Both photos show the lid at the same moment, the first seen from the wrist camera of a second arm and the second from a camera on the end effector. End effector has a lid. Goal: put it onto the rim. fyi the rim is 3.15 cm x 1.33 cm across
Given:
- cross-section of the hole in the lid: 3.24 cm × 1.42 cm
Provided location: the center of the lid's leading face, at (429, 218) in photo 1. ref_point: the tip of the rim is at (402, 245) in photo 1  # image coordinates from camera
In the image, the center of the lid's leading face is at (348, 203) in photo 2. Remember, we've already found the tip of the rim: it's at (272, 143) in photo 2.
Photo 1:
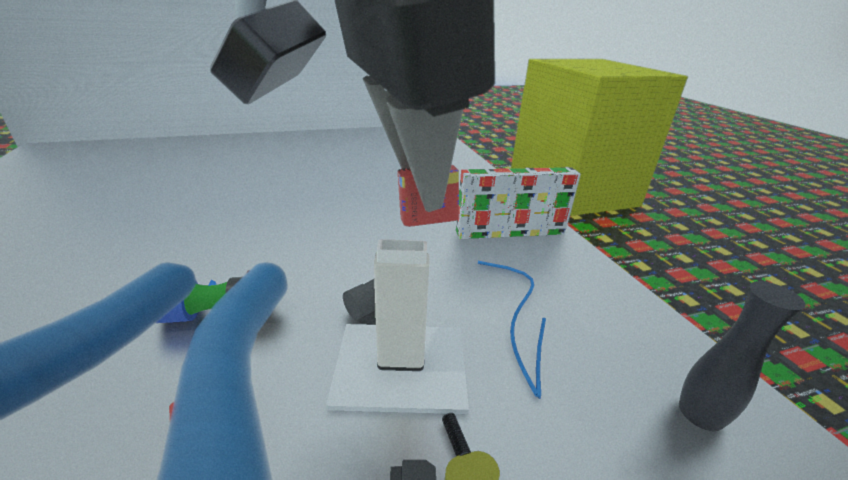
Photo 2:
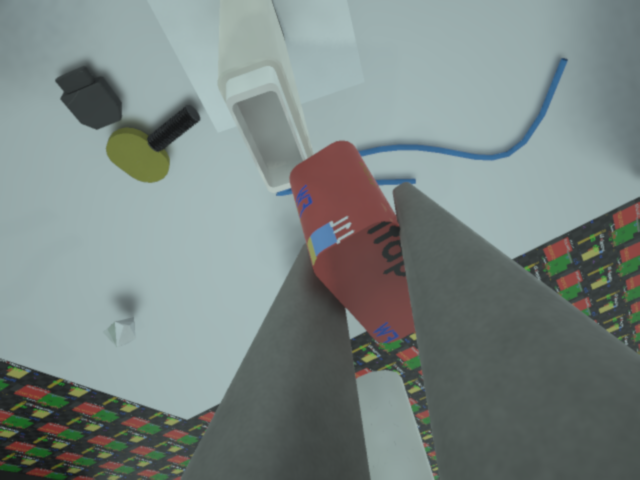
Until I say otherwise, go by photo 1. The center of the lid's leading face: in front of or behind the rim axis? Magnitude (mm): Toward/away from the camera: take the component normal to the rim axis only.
behind, 14 mm
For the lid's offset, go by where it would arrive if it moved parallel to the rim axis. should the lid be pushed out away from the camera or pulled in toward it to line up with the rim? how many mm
pulled in toward the camera, 14 mm
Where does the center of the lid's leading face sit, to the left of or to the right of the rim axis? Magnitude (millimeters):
right, 17 mm
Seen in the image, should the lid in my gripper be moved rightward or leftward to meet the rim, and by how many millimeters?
Leftward, 17 mm
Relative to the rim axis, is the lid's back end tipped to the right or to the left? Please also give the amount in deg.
left, 4°
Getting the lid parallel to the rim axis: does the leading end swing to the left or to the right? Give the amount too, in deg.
left, 4°
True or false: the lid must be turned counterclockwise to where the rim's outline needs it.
False
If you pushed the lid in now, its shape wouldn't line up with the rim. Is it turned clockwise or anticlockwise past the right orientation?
It's turned anticlockwise past it.
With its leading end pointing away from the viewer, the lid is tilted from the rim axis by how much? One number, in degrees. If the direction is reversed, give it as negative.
-4
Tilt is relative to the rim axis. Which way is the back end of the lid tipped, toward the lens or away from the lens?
Away from the lens
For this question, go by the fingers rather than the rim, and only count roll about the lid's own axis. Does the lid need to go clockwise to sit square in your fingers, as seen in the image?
No
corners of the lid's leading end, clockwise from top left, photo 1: (399, 216), (452, 209), (460, 220), (404, 227)
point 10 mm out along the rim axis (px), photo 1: (402, 231)
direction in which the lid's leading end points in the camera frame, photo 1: [0.03, 0.89, 0.46]
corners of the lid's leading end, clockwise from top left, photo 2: (281, 173), (347, 132), (403, 228), (349, 259)
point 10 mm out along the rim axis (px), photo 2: (275, 165)
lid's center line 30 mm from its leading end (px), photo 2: (382, 282)
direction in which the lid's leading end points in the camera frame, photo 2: [-0.20, -0.63, 0.75]
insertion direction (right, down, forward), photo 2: [-0.15, -0.70, 0.70]
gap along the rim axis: 13 mm
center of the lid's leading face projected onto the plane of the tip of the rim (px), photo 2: (339, 175)
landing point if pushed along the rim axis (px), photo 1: (428, 235)
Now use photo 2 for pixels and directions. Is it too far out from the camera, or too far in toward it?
Too far out from the camera, 15 mm.
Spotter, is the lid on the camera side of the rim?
No
